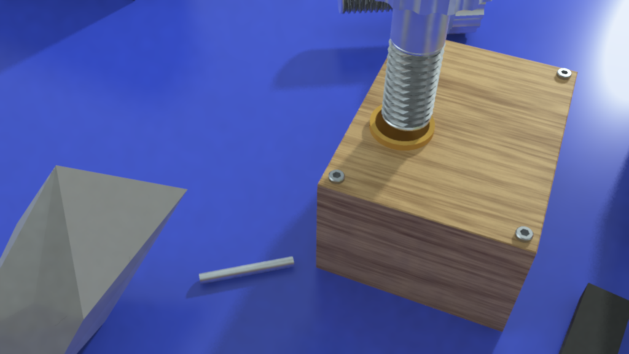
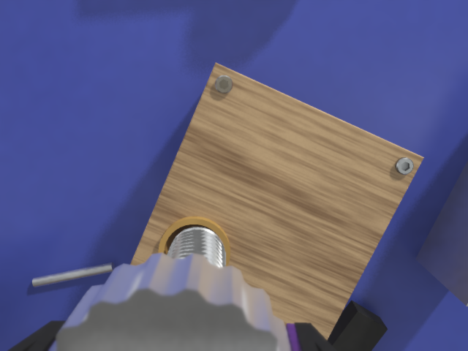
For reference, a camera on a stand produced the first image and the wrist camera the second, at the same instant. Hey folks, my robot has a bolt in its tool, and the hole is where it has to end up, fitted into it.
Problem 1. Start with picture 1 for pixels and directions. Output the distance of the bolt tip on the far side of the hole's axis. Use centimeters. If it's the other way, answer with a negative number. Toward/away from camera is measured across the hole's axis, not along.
0.15
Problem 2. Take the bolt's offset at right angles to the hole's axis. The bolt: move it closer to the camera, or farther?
Closer
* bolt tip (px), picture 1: (406, 115)
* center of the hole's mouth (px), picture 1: (402, 122)
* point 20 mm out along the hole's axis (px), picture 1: (408, 82)
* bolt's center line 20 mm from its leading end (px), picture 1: (412, 74)
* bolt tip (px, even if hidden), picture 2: (197, 252)
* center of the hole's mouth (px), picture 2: (194, 253)
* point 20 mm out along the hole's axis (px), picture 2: (189, 276)
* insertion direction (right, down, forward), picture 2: [-0.01, -0.19, 0.98]
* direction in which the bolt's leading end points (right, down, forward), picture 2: [-0.01, -0.19, 0.98]
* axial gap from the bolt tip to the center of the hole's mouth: 0.27 cm
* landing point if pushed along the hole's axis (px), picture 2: (198, 249)
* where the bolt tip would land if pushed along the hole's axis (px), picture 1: (405, 120)
